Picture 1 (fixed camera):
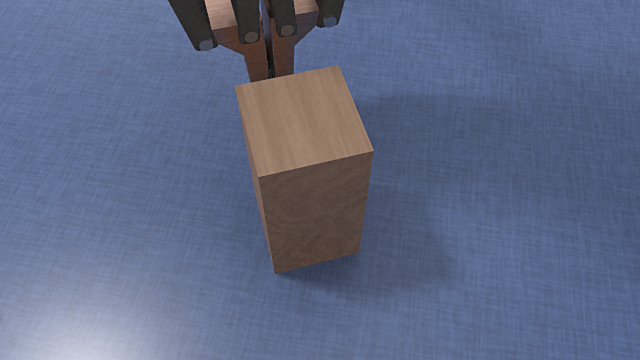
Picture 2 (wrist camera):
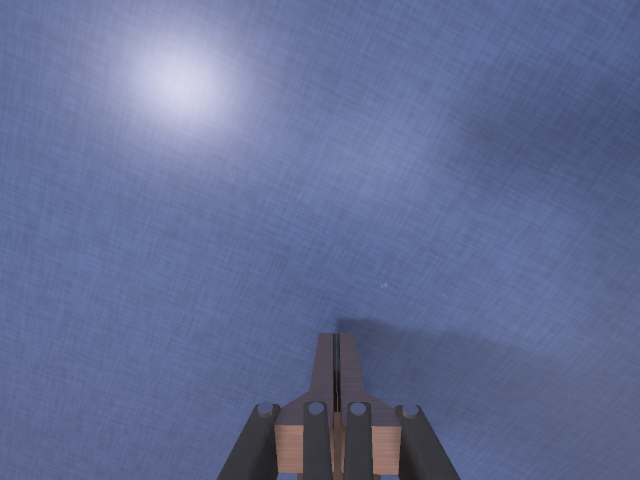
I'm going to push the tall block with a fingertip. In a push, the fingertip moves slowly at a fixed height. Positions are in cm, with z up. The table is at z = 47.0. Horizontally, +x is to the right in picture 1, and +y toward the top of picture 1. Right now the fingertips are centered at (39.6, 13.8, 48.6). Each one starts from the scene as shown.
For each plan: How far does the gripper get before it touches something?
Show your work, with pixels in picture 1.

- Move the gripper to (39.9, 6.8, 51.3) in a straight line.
Path of the gripper's tip: (270, 93) to (260, 208)
Height above the table: 1.6 cm to 4.3 cm
After 2.9 cm, a finger hits the tall block at (248, 84).
Answer: About 2.9 cm

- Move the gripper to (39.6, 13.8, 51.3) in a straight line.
Path of the gripper's tip: (270, 93) to (265, 44)
Height above the table: 1.6 cm to 4.3 cm
Nothing is in the way.
Answer: All the way
